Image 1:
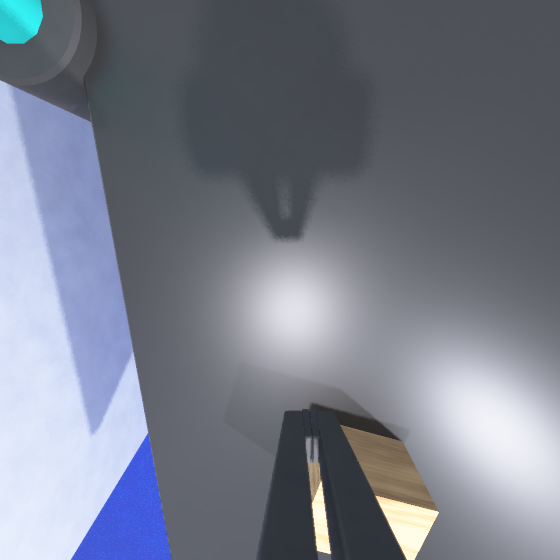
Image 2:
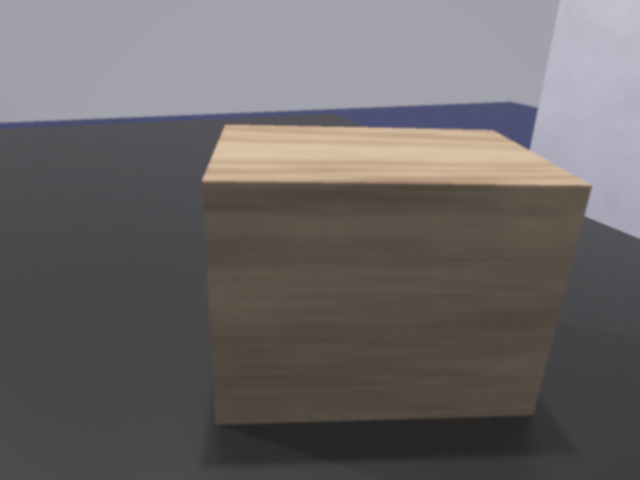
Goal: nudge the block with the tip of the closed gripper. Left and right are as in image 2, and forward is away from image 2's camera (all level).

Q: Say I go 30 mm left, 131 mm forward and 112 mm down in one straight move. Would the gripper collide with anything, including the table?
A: No
